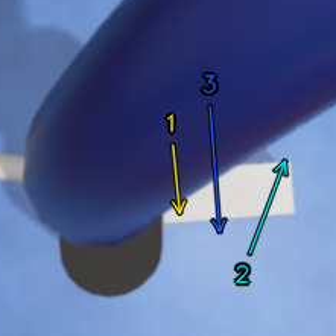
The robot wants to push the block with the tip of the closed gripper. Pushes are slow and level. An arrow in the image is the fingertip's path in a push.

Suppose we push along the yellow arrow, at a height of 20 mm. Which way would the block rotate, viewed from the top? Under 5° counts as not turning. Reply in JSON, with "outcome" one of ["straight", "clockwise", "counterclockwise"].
{"outcome": "counterclockwise"}
